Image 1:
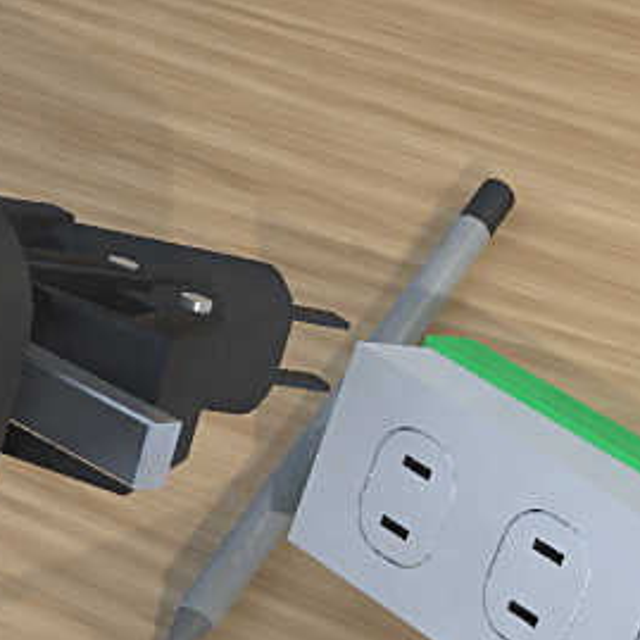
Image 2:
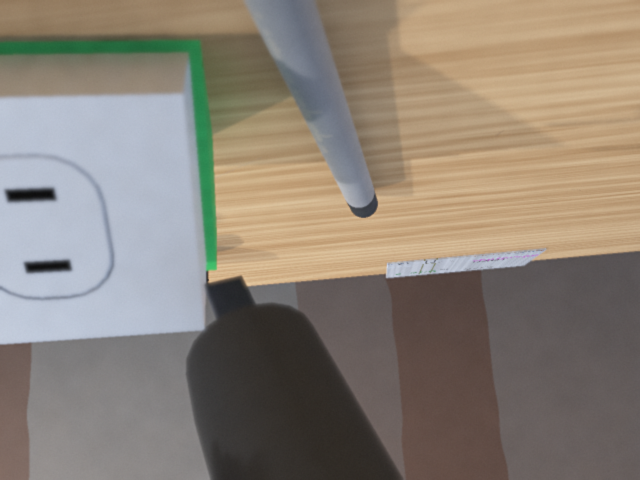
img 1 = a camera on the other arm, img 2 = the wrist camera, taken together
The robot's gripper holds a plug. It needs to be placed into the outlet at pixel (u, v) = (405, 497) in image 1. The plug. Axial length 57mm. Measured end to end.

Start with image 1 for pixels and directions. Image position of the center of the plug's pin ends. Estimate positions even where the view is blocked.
(332, 352)
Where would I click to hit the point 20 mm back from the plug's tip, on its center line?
(240, 336)
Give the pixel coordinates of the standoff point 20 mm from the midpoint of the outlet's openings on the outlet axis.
(331, 500)
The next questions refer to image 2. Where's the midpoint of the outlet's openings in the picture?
(39, 232)
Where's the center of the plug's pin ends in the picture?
(226, 312)
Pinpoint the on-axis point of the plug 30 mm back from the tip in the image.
(281, 442)
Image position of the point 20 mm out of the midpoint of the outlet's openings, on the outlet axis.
(2, 312)
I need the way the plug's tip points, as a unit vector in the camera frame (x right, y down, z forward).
[-0.36, -0.49, 0.80]
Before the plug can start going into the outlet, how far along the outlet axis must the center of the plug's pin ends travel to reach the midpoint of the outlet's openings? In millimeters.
0.8 mm
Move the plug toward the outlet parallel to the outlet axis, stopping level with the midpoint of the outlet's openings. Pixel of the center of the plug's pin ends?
(226, 309)
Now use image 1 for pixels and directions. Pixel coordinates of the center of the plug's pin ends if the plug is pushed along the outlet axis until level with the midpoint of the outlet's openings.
(335, 352)
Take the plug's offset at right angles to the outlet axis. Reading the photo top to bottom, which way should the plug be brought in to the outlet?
Toward the bottom
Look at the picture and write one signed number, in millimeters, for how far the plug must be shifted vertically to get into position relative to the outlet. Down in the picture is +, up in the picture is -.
+27.1 mm
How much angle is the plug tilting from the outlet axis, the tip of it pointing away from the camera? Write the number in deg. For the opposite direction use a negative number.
-12
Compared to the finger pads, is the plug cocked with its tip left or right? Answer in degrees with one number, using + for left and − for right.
-21
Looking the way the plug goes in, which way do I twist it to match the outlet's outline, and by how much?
Clockwise, 3°
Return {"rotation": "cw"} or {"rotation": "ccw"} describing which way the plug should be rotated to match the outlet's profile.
{"rotation": "cw"}
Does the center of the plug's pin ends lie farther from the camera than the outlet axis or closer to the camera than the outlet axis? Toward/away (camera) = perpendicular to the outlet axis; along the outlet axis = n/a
farther
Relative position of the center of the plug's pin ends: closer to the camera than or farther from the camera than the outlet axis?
farther
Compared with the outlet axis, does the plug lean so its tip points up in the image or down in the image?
down
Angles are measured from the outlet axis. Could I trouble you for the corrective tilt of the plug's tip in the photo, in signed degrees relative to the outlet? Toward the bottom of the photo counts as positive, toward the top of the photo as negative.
-5°
